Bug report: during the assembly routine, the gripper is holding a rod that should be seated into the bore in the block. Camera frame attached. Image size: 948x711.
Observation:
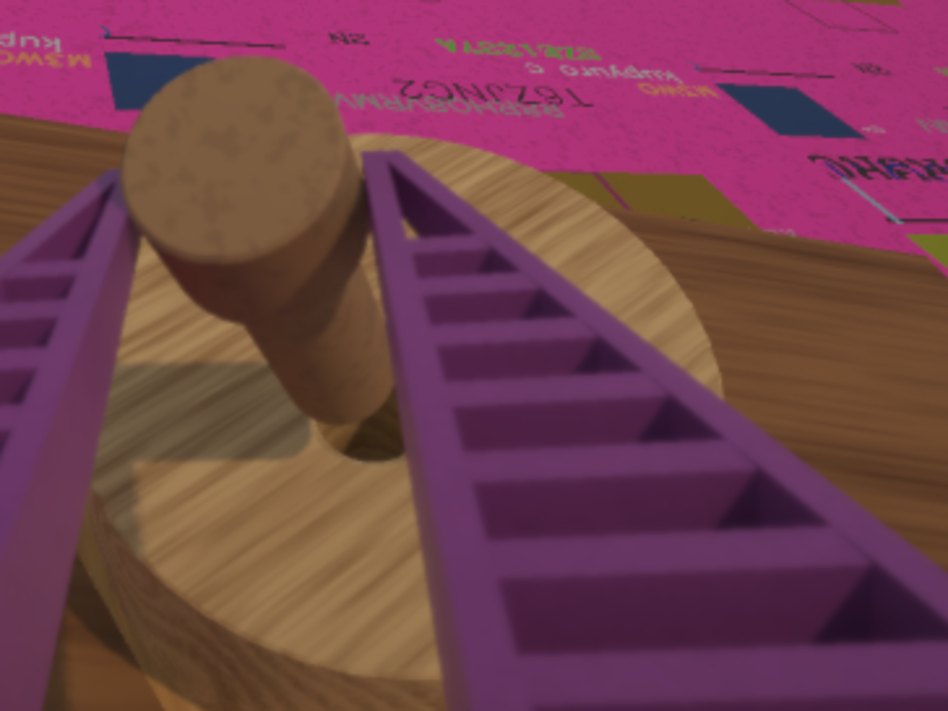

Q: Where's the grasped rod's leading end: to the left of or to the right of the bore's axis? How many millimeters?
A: left, 4 mm
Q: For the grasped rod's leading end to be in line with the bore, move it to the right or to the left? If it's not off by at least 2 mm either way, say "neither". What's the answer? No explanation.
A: right
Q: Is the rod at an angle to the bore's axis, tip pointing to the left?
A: no
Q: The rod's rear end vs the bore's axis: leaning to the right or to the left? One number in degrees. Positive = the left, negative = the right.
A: +9.2
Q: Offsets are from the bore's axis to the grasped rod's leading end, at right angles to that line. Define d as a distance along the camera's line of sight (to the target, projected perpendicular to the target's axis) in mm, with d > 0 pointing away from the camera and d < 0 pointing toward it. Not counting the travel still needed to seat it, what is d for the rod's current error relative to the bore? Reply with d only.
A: -6
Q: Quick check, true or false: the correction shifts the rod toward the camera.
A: False
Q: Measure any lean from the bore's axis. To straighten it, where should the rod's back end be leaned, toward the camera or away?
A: It should be leaned away from the camera.
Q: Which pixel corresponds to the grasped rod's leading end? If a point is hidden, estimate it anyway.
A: (339, 366)
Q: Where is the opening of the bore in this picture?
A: (369, 404)
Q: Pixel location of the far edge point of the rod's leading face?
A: (336, 315)
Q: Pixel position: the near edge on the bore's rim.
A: (370, 454)
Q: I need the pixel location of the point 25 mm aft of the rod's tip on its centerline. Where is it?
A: (301, 291)
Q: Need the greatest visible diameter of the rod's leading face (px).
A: 106 px
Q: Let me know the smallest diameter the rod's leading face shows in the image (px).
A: 102 px
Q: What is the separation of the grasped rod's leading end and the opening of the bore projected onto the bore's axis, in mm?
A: 16 mm
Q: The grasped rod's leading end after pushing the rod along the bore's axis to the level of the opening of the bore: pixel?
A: (341, 442)
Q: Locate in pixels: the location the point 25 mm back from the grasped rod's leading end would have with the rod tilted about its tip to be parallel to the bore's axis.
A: (335, 227)
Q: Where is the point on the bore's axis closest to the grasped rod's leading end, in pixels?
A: (368, 328)
